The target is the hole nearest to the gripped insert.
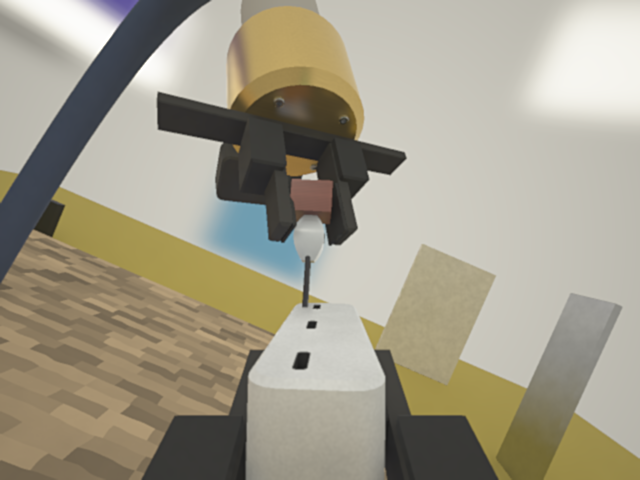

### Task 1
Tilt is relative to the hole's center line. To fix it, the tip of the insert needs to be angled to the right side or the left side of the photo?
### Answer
It needs to be angled to the right side.
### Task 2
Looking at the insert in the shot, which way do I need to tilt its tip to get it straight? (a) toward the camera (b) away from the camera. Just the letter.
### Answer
b
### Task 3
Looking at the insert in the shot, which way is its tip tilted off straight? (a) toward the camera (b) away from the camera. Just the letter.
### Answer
a
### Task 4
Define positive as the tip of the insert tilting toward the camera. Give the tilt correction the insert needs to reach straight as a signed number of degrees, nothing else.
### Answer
-9.4
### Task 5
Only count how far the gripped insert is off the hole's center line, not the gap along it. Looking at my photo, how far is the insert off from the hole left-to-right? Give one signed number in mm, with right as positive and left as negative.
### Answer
-5.2 mm
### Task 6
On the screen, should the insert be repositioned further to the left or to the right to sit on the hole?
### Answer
It should be repositioned further to the right.
